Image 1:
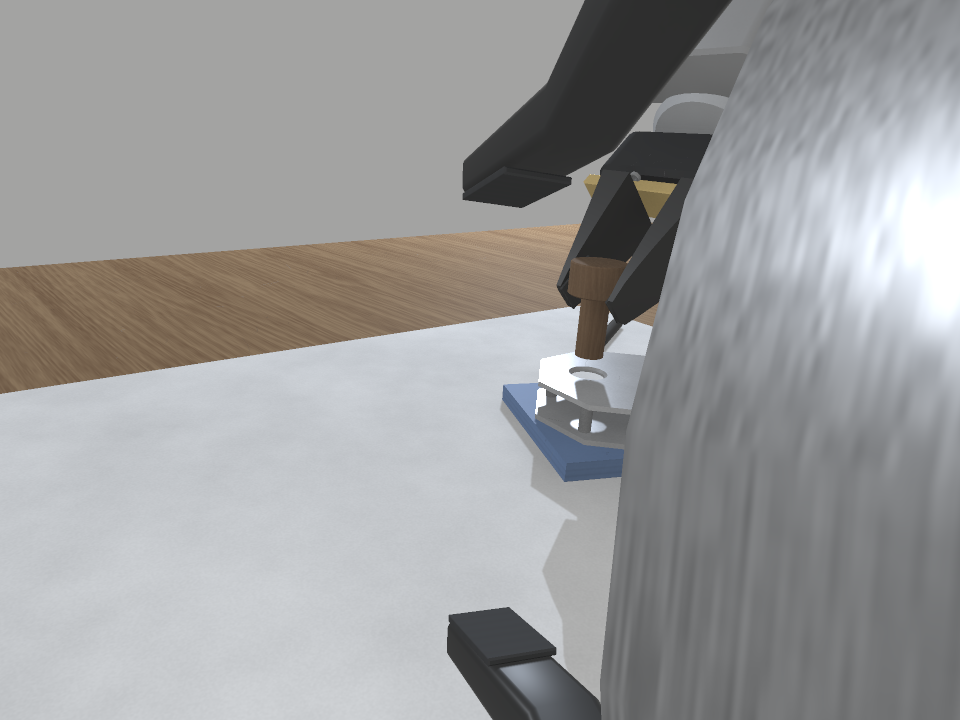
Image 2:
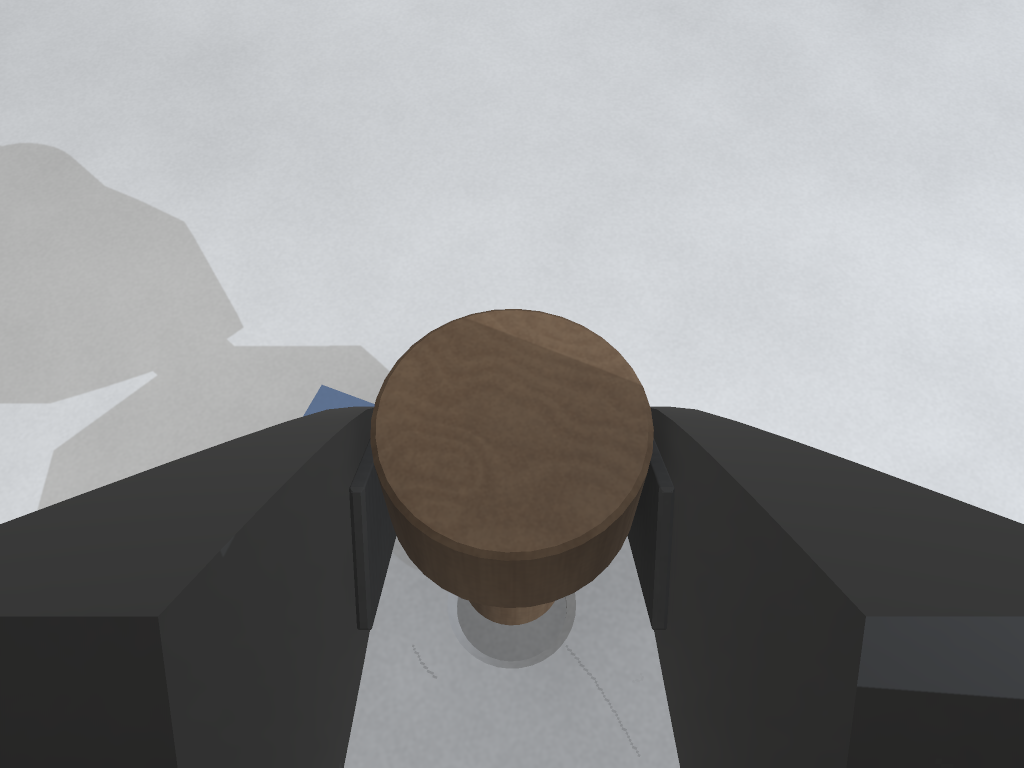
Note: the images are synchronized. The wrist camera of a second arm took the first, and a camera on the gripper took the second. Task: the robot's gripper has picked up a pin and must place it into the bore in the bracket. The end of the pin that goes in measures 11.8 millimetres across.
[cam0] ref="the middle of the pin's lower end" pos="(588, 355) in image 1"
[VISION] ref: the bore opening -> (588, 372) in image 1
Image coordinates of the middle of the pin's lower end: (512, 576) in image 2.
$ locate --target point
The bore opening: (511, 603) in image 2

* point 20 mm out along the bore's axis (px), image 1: (593, 327)
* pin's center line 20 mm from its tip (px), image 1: (594, 309)
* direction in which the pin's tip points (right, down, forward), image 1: [-0.06, 0.94, 0.33]
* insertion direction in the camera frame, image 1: [-0.06, 0.94, 0.33]
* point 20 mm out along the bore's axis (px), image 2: (511, 547)
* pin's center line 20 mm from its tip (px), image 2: (512, 511)
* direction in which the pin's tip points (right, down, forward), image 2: [0.00, 0.50, 0.86]
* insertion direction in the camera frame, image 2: [0.00, 0.50, 0.86]
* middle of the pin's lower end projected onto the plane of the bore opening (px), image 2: (512, 596)
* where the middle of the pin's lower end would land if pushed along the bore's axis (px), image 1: (586, 373)

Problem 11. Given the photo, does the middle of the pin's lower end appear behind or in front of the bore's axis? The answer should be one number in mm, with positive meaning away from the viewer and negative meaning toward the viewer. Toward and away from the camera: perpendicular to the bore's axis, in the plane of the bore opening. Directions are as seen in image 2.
0.8

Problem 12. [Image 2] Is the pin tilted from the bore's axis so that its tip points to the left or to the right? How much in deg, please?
0°

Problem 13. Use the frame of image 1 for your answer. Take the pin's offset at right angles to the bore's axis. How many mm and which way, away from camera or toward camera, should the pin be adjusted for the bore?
0.6 mm away from the camera.
